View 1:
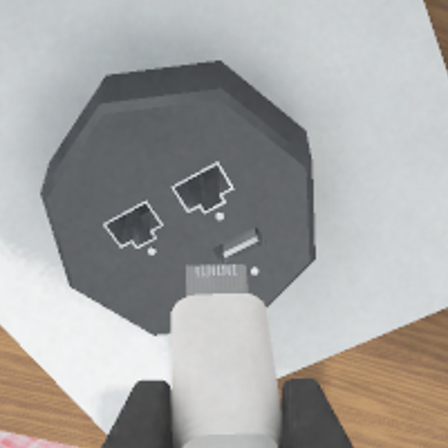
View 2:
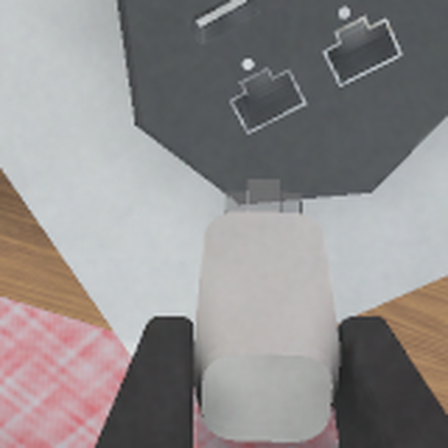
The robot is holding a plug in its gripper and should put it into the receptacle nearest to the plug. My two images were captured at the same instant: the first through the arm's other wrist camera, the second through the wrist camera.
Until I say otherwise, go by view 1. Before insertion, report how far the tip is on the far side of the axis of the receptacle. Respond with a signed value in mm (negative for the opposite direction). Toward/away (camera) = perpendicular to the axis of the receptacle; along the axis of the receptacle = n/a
-3.4
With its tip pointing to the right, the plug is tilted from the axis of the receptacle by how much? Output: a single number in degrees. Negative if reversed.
-2
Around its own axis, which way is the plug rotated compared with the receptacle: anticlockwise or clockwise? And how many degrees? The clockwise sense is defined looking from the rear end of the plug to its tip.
clockwise, 29°
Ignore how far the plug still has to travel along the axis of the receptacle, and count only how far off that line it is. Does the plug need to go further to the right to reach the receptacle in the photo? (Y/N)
N
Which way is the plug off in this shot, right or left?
It's off to the right.
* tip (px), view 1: (215, 278)
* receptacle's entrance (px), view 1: (202, 187)
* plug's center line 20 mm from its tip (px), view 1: (220, 342)
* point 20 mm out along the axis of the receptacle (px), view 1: (202, 233)
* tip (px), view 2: (262, 210)
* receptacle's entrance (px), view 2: (267, 102)
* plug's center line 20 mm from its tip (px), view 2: (263, 272)
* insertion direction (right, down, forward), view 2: [0.02, -0.53, 0.85]
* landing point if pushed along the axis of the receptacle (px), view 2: (253, 119)
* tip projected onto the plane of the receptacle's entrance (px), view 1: (213, 174)
